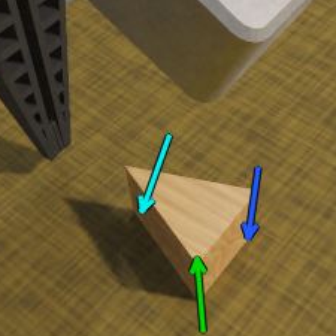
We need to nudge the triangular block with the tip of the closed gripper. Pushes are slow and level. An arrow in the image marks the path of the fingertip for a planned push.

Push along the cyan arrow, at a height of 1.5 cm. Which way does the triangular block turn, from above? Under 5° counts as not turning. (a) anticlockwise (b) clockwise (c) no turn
a
